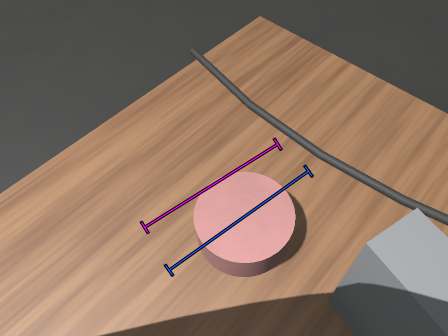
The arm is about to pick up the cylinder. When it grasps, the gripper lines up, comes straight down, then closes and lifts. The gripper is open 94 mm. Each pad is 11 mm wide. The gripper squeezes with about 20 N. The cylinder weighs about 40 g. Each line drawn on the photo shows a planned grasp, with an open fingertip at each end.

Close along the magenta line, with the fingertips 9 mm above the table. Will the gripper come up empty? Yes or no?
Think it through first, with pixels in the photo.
Open fingertips: (144, 227) and (277, 144)
Way in: clear.
The fingers overlap it by 11 mm from their tips.
They meet a corner or a slope.
That's too steep for friction to hold.
Answer: Yes
